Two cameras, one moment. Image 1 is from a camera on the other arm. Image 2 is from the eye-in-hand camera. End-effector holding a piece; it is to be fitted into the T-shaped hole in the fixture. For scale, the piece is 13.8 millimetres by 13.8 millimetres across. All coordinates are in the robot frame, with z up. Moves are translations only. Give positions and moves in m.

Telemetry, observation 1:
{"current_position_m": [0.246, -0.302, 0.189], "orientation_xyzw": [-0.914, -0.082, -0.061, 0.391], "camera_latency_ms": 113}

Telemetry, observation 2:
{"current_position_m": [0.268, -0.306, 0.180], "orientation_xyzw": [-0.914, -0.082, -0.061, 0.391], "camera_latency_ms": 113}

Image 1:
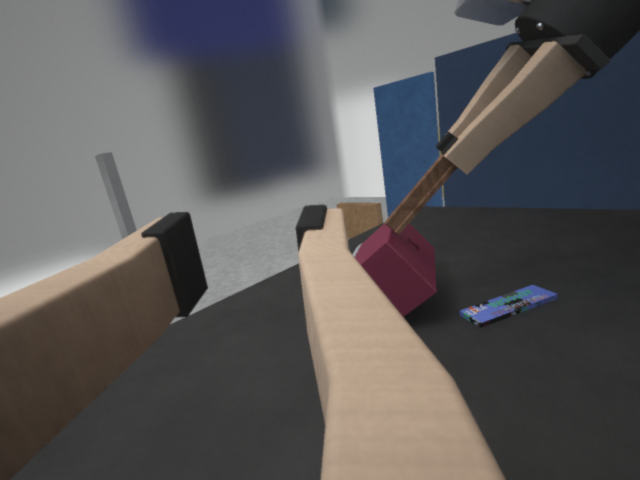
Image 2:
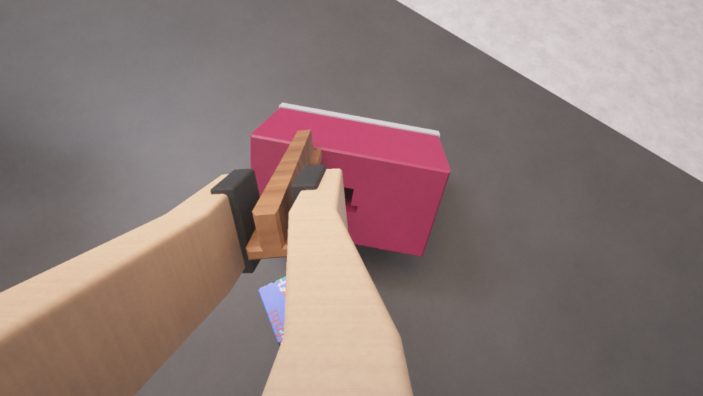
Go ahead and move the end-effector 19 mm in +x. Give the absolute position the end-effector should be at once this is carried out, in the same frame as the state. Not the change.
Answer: [0.287, -0.306, 0.180]
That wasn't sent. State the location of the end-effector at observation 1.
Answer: [0.246, -0.302, 0.189]
